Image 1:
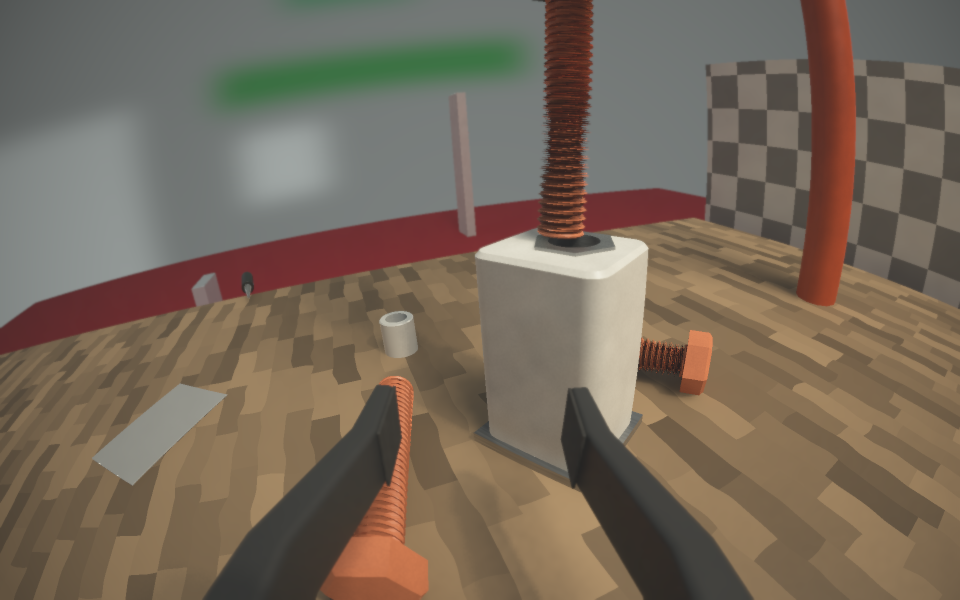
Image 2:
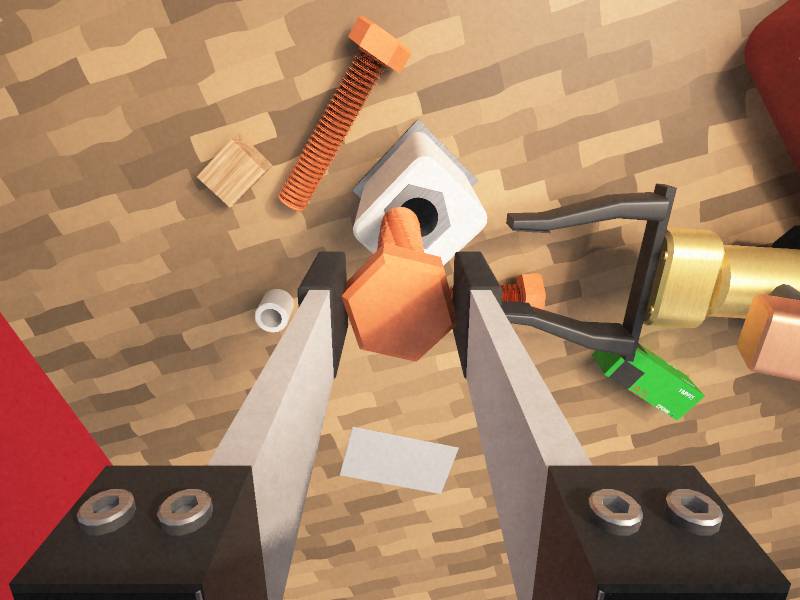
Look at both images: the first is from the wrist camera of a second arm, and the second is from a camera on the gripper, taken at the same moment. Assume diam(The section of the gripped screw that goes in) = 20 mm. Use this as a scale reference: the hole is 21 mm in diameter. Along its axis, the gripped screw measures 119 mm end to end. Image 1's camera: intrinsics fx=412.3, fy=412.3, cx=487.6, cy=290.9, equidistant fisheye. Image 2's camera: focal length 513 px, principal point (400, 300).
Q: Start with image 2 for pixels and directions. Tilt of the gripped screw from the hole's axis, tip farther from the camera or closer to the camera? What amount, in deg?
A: farther, 5.1 degrees

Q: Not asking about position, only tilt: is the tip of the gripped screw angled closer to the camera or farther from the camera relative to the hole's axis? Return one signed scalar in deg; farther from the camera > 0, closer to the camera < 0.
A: 5.1

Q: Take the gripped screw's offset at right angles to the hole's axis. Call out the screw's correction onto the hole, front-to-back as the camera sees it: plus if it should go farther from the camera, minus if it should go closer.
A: -3.0 mm

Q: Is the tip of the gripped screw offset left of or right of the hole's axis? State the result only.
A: left

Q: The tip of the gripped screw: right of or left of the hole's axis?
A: left
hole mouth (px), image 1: (574, 240)
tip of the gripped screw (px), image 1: (560, 233)
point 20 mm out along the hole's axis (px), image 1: (573, 190)
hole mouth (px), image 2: (417, 217)
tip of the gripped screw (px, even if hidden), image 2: (400, 225)
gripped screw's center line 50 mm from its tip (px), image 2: (400, 250)
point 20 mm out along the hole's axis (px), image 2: (419, 230)
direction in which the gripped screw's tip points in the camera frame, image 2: [0.00, -0.35, 0.94]
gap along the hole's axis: 0.0010 m
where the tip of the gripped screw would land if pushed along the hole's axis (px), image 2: (400, 224)
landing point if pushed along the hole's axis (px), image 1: (560, 235)
